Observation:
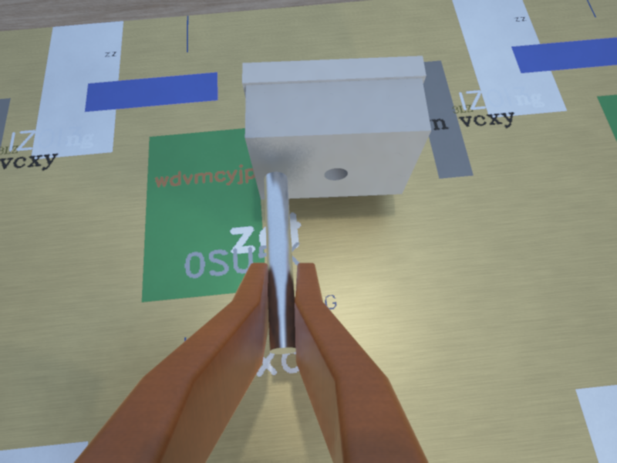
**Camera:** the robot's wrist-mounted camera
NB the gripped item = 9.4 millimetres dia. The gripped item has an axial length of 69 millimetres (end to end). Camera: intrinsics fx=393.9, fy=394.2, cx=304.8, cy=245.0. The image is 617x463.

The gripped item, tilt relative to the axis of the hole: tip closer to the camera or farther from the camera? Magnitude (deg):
Farther, 7 deg
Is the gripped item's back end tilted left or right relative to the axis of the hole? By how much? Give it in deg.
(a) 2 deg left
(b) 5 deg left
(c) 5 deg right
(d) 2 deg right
d
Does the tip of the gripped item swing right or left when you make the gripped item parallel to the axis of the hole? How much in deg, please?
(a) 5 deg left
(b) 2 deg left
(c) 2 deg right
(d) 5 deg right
c
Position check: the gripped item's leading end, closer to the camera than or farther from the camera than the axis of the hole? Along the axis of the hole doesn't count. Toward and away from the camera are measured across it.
Closer
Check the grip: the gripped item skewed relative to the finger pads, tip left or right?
Left
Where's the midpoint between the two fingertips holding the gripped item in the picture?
(283, 292)
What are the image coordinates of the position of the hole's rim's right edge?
(347, 173)
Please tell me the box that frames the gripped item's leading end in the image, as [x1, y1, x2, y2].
[264, 171, 287, 185]
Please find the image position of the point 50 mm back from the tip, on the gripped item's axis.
(281, 295)
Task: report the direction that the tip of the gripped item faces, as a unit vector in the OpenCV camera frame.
[-0.07, -0.89, 0.46]
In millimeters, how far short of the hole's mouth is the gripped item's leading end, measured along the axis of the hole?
7 mm
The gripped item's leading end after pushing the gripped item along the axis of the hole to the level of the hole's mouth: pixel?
(275, 163)
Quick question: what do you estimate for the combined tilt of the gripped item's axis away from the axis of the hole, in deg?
7 deg
